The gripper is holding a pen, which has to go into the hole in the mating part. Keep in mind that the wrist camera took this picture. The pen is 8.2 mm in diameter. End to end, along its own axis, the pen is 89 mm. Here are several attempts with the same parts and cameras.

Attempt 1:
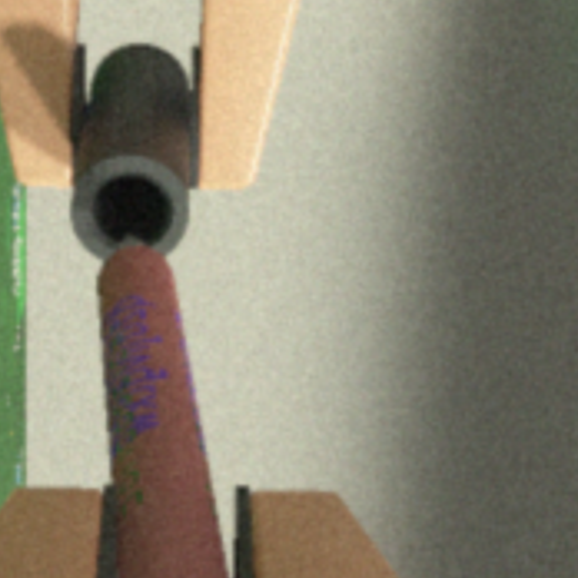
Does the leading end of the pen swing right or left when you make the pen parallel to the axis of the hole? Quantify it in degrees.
right, 4.4 degrees
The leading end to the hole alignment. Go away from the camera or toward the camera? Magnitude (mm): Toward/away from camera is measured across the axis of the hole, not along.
toward, 1.8 mm

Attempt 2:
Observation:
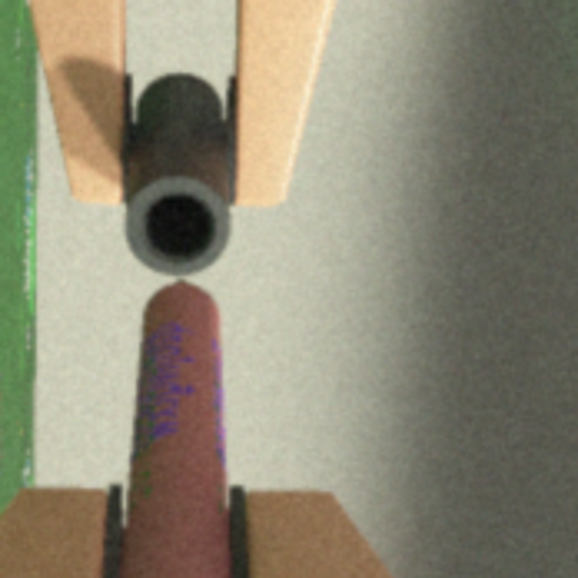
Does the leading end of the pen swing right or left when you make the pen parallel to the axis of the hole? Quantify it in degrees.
left, 0.3 degrees
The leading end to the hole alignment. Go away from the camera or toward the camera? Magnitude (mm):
away, 5.2 mm

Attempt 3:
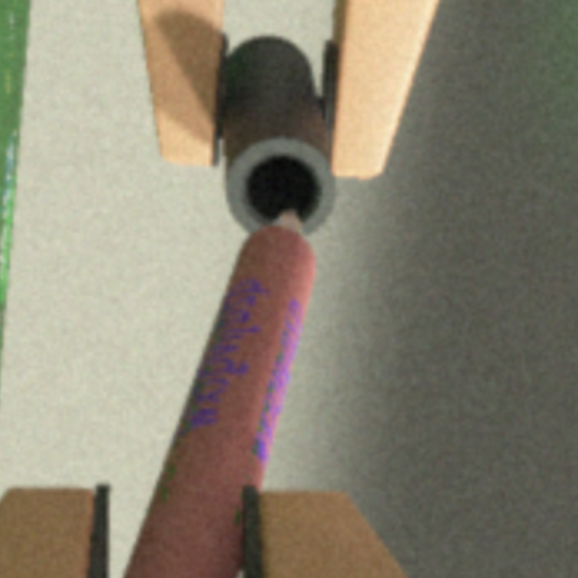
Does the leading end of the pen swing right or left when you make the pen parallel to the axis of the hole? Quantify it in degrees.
left, 10.1 degrees
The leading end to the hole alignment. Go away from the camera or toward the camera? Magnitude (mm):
away, 5.1 mm

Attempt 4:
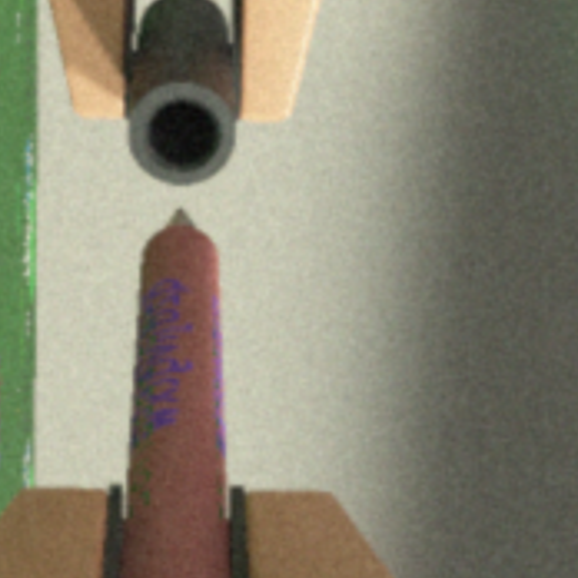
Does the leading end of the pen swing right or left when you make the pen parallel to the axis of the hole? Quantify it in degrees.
0.0 degrees
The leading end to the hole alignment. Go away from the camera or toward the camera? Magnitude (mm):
0.0 mm

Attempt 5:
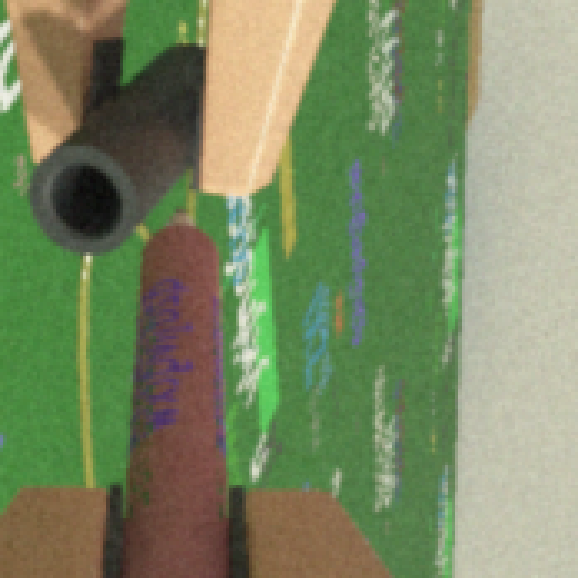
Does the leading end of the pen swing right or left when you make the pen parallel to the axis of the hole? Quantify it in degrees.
right, 18.1 degrees
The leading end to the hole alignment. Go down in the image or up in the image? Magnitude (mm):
down, 2.2 mm

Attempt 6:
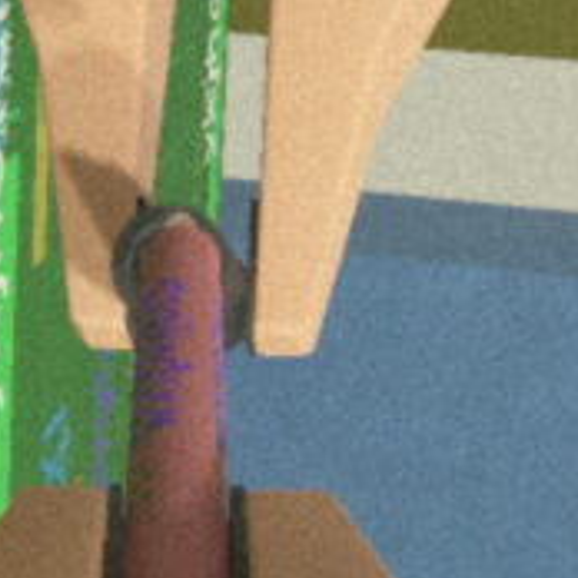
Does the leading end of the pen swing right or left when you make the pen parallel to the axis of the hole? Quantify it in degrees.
right, 5.7 degrees
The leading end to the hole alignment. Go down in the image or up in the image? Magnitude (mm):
down, 5.2 mm

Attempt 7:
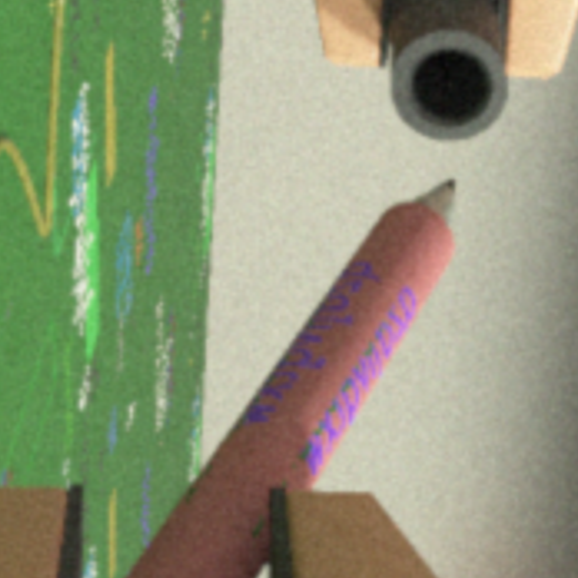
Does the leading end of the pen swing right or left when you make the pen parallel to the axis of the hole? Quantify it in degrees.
left, 18.9 degrees
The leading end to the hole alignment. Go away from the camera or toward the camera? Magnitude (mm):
toward, 4.8 mm

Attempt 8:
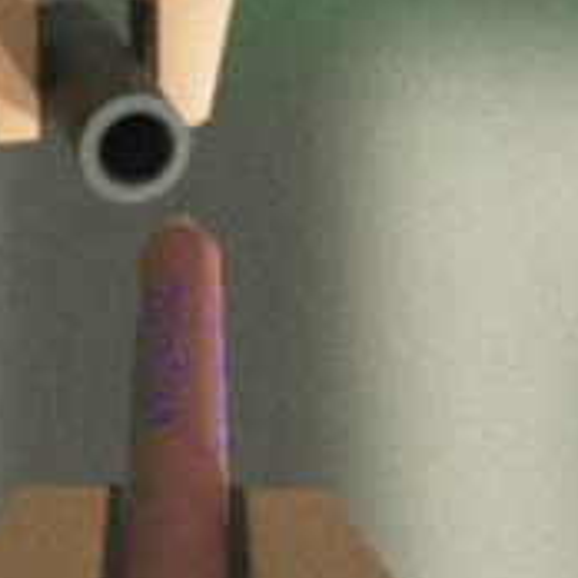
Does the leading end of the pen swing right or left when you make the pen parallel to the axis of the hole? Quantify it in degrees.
left, 15.6 degrees
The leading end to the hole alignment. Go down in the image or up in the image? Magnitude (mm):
up, 1.5 mm
